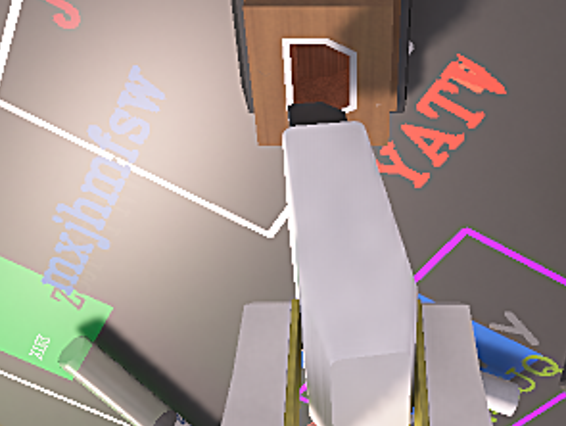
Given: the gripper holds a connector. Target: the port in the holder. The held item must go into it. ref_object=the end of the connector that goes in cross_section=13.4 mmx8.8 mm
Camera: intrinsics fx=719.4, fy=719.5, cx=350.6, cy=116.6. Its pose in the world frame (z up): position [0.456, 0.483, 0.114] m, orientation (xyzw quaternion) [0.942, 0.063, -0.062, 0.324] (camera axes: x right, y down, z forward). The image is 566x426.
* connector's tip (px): (317, 139)
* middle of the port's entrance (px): (320, 81)
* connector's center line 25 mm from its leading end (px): (337, 237)
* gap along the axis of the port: 8 mm
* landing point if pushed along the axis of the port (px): (319, 109)

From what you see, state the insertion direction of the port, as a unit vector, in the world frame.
[-0.15, -0.01, -0.99]

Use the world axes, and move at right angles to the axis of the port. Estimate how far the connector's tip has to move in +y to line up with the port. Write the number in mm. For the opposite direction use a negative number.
6

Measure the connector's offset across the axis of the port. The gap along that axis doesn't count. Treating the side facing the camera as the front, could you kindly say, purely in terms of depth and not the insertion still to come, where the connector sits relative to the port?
Behind it

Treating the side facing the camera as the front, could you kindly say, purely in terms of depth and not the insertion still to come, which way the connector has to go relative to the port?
Toward the front

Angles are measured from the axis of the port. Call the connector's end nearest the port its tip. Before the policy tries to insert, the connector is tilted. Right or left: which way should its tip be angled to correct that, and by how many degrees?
Right, 8 degrees

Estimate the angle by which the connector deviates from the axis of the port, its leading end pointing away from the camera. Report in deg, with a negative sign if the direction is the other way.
10

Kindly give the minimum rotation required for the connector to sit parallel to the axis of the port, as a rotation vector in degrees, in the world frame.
[9, -8, -1]
